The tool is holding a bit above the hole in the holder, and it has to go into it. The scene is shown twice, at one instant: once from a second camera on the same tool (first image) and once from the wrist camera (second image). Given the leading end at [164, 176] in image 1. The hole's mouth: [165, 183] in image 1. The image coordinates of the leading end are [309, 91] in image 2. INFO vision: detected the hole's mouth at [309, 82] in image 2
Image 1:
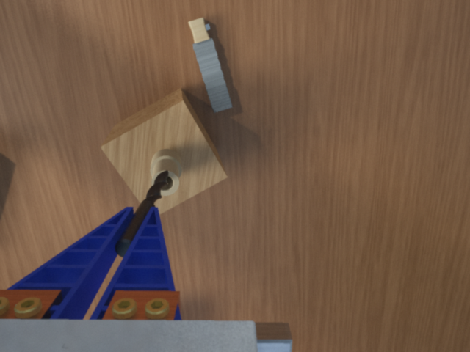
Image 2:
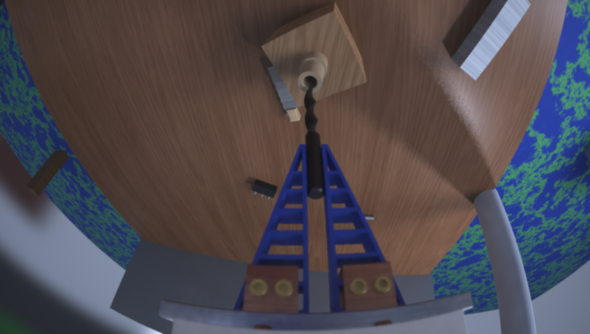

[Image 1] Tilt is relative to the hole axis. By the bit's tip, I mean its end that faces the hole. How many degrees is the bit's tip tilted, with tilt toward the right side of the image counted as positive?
8°

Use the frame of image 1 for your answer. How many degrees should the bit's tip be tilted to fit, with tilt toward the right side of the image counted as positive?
-8°

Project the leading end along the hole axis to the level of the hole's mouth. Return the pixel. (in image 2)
[309, 89]

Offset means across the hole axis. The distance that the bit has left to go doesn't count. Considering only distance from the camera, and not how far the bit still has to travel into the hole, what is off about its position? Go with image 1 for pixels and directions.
It is too close to the camera

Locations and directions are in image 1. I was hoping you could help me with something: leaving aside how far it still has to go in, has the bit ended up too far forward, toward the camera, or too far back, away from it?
forward

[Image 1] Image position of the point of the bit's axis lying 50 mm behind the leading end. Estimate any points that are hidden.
[146, 210]

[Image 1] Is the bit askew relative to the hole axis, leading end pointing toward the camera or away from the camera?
Away

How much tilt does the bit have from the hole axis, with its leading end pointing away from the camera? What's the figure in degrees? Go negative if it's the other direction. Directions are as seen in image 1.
2

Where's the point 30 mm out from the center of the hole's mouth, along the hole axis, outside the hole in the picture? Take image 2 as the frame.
[304, 104]

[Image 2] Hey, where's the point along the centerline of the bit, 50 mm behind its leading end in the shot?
[312, 140]

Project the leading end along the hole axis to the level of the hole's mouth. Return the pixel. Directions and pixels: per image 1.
[164, 174]

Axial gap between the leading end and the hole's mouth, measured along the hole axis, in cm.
0.24 cm

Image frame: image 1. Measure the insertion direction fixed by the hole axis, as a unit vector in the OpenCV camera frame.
[-0.14, -0.34, 0.93]

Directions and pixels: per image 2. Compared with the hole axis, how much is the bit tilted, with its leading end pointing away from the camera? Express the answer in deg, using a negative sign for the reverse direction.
-1
